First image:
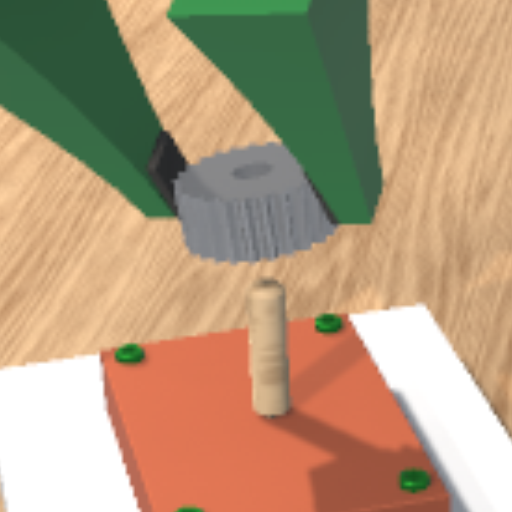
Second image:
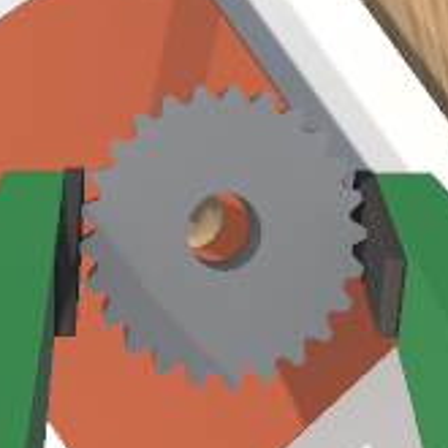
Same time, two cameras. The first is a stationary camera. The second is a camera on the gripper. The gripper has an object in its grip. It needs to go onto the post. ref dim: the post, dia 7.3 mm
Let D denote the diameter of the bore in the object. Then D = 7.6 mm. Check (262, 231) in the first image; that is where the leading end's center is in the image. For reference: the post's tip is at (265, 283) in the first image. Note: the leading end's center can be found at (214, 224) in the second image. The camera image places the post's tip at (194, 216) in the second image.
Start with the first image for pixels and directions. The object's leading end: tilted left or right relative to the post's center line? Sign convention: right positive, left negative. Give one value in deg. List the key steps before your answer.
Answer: Leading end at (262, 231)
10 mm back along its center line: (254, 179)
If it were straight, that would be at (260, 180)
The difference has a component of 6.1 px left
At about 5.5 px/mm, that's 6.1 / 5.5 = 1.1 mm
Its tail end leans asin(1.1 / 10) = 6° that way, so its leading end points right
Answer: 6
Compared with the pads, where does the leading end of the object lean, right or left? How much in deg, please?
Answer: 0°
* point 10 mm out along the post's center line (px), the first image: (262, 235)
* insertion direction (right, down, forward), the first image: [0.03, 0.82, 0.57]
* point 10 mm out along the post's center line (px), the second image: (212, 223)
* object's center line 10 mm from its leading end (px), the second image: (222, 230)
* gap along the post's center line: 10.8 mm
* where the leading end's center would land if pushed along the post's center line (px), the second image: (195, 216)
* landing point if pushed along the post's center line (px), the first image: (265, 283)
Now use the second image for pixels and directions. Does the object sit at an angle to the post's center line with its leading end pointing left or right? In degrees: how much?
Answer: 8° right
